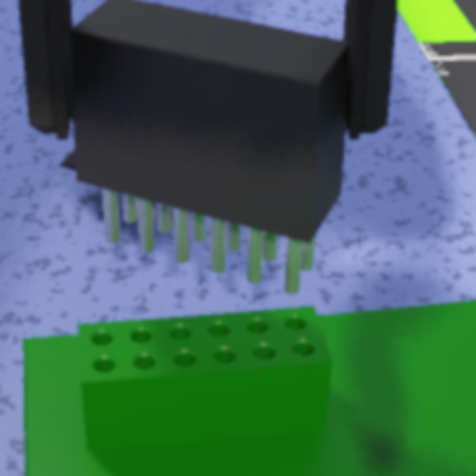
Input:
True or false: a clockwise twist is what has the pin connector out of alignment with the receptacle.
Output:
True
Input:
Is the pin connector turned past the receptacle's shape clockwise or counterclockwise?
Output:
clockwise
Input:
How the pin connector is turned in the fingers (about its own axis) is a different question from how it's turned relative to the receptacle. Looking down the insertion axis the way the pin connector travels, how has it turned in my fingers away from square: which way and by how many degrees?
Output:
Clockwise, 24 degrees
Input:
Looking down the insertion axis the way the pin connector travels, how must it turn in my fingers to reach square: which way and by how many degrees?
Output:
Counterclockwise, 24 degrees
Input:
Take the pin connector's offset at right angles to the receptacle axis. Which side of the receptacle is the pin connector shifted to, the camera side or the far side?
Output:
The far side, 9.1 mm.
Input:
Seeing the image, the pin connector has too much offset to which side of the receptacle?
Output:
The right
